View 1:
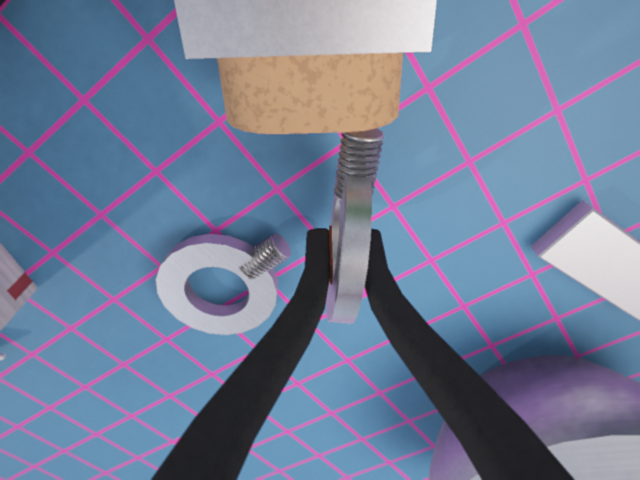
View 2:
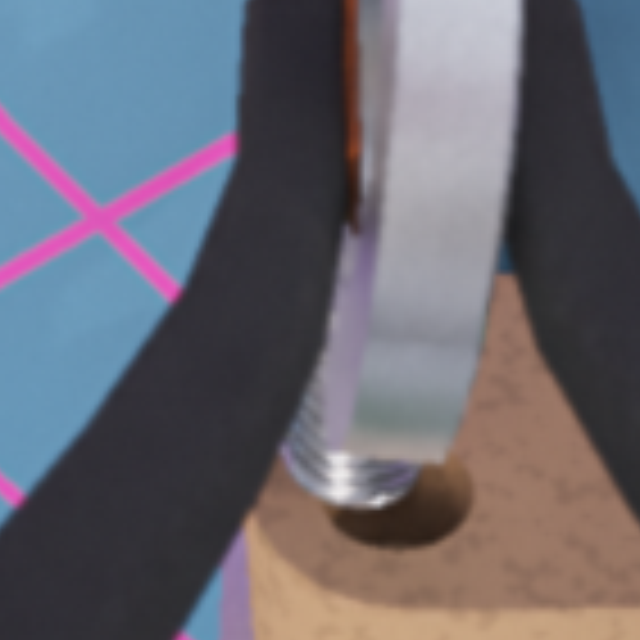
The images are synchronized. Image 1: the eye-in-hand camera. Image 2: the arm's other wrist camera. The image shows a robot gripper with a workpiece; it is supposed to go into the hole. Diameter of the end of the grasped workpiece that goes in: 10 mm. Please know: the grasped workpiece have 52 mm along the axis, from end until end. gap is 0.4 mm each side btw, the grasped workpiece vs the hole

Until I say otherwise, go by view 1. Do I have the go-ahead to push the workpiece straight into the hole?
Not yet. Swing the workpiece's back end 7.4° to the right, pivoting on its tip. Move the workpiece 0.0031 m to the left. Then push it straight in.
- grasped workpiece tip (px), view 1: (363, 131)
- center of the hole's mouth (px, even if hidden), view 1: (349, 116)
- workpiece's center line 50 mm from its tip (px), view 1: (336, 297)
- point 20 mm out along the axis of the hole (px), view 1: (348, 196)
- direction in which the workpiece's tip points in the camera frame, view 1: [0.10, -0.83, -0.55]
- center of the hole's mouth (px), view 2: (397, 491)
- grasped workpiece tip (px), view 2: (351, 456)
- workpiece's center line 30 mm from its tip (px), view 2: (408, 106)
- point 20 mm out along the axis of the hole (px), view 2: (396, 274)
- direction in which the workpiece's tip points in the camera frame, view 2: [-0.10, 0.83, 0.55]
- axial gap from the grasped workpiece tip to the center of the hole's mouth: 0.0035 m
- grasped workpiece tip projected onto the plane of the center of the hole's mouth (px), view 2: (352, 491)
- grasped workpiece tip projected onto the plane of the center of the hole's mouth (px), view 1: (363, 115)
